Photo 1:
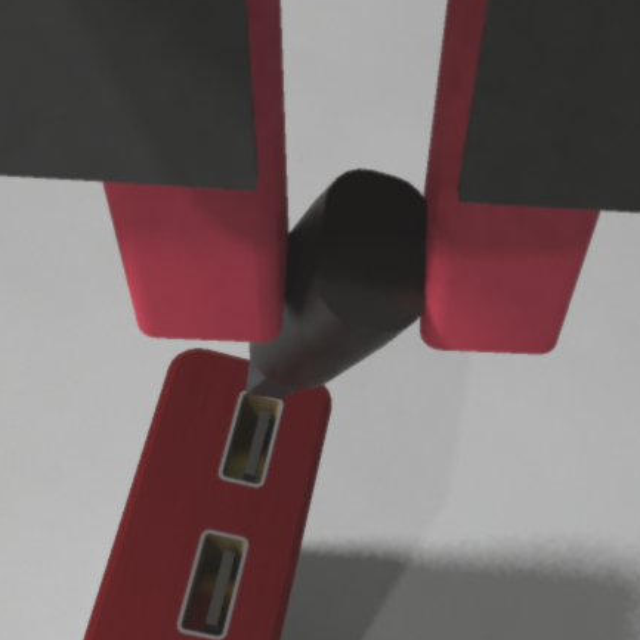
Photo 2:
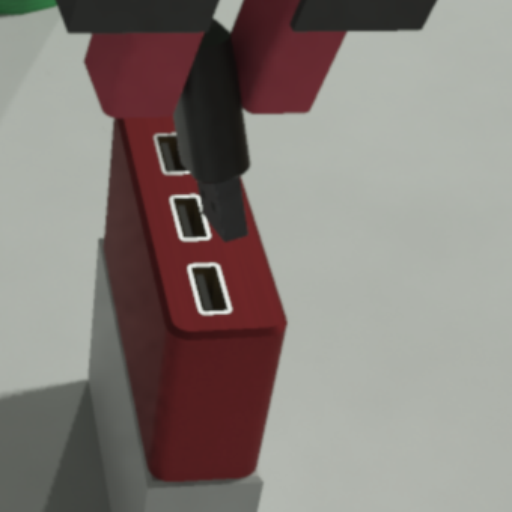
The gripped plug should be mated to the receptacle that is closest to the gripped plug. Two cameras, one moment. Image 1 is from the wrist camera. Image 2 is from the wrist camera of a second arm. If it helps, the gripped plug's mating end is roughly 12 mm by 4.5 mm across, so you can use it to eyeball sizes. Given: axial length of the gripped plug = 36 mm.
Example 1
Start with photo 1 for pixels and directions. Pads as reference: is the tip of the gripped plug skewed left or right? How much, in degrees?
left, 18°
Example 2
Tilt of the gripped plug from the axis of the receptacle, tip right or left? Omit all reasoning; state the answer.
left
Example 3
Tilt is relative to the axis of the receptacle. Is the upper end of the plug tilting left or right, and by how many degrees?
Right, 11 degrees
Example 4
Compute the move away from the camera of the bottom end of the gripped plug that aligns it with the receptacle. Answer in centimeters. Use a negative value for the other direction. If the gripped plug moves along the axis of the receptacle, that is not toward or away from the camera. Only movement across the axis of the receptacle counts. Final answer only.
-0.3
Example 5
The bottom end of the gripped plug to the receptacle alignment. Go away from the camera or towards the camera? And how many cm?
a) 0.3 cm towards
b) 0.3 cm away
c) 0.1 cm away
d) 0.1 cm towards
a
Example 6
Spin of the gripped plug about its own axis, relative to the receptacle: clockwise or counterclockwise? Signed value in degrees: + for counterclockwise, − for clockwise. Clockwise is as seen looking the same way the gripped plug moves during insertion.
9
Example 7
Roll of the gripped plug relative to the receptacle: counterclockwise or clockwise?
counterclockwise
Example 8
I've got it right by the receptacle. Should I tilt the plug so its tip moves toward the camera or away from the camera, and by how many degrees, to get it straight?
Tip toward the camera, 14°
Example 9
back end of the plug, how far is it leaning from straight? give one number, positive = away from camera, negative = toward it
-14°
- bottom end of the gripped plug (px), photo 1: (269, 347)
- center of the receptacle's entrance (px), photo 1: (251, 438)
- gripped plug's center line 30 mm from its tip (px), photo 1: (352, 272)
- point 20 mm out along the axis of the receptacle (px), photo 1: (265, 366)
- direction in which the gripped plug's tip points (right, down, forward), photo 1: [-0.40, 0.12, 0.91]
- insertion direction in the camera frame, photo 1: [-0.25, 0.39, 0.89]
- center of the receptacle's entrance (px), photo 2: (209, 288)
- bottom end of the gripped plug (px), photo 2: (225, 225)
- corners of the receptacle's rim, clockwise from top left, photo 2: (189, 266), (216, 265), (229, 311), (201, 312)
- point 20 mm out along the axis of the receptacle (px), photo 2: (221, 206)
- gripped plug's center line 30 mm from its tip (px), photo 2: (200, 69)
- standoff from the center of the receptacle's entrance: 1.8 cm
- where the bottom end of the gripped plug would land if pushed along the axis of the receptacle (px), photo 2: (213, 301)
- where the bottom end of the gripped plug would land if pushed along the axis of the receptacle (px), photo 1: (256, 415)
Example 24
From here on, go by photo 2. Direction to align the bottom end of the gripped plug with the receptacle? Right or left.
left
